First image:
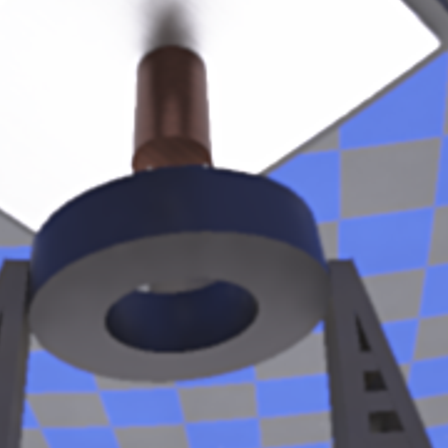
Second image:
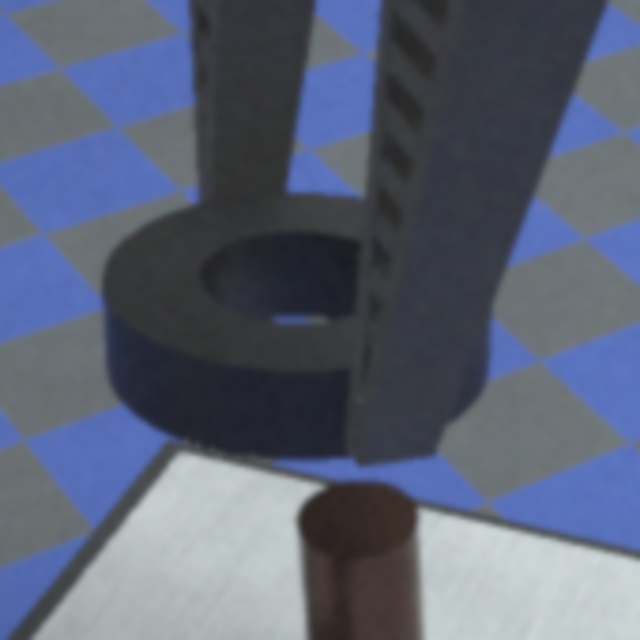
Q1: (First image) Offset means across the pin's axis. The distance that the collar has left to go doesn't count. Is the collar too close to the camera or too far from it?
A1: Too close
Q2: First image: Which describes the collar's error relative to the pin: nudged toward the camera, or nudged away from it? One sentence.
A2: It's nudged toward the camera.
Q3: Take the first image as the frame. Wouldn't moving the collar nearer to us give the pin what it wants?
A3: No
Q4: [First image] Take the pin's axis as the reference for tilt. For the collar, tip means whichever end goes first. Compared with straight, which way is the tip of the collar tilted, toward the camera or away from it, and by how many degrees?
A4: Toward the camera, 6°
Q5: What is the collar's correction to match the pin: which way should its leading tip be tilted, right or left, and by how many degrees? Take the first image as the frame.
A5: Right, 5 degrees
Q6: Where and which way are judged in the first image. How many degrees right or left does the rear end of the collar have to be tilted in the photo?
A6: 5° left.
